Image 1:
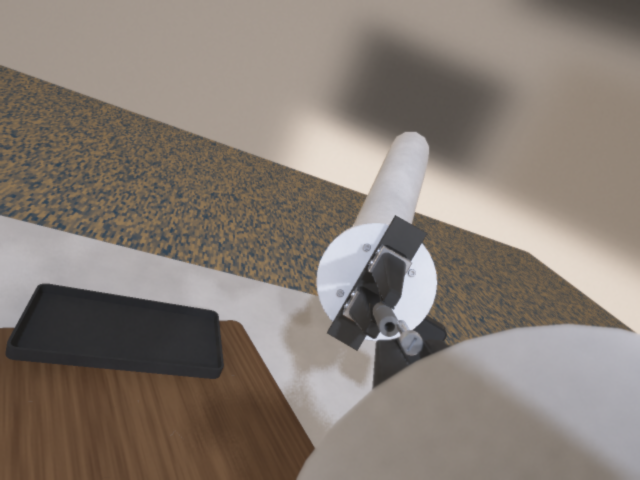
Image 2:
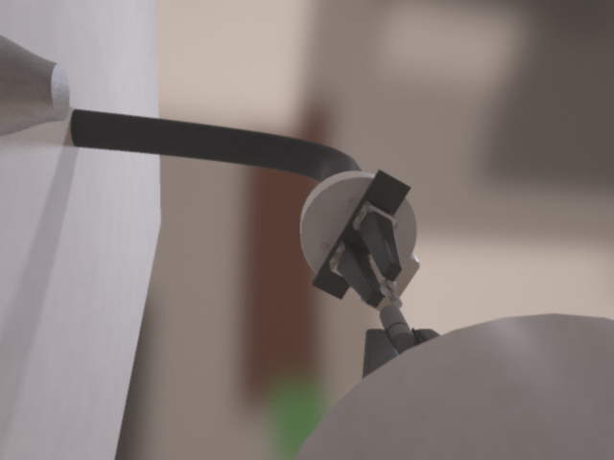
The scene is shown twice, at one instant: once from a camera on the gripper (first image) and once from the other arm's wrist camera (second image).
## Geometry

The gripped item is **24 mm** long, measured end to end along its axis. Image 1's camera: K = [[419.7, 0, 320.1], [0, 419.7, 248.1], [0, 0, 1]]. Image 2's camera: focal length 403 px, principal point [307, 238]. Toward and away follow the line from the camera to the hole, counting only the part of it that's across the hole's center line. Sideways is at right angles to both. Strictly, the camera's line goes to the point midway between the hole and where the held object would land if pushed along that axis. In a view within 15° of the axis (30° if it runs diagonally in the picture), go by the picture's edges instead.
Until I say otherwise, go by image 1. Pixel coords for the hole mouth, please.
[389, 326]
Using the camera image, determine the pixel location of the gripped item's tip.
[401, 324]
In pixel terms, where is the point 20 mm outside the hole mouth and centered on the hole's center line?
[398, 344]
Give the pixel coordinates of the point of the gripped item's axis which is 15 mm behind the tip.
[407, 336]
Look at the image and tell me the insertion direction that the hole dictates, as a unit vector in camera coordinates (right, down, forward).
[0.01, -0.13, 0.99]
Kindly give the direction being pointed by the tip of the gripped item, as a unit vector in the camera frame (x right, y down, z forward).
[0.04, -0.09, 0.99]
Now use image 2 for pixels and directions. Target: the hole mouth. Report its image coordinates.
[390, 314]
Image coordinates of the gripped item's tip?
[397, 304]
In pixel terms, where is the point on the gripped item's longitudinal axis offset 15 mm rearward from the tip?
[390, 292]
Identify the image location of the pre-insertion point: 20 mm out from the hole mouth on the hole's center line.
[381, 295]
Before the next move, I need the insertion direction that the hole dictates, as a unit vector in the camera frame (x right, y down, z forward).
[0.00, 0.25, -0.97]
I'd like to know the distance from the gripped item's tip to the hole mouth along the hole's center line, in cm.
0.7
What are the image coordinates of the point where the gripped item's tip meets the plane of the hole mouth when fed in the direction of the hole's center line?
[401, 311]
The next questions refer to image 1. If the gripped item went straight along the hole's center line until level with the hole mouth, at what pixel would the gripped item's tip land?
[397, 319]
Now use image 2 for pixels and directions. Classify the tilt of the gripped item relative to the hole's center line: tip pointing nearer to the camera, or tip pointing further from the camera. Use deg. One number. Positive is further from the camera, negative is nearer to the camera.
-3
